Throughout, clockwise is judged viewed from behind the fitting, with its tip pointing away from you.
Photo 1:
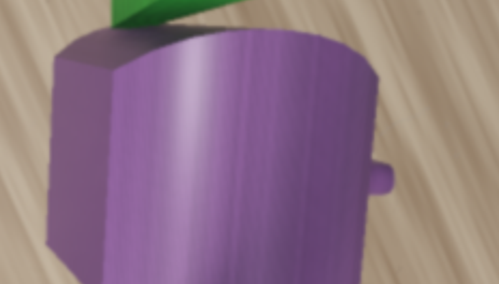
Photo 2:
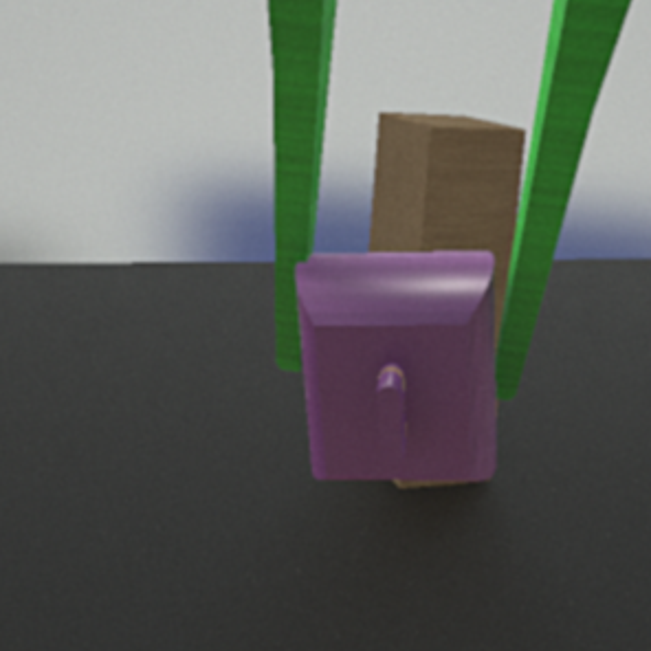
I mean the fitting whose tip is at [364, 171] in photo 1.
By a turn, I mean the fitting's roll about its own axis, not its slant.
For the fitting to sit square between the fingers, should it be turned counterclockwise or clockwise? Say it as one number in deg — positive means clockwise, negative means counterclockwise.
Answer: -9
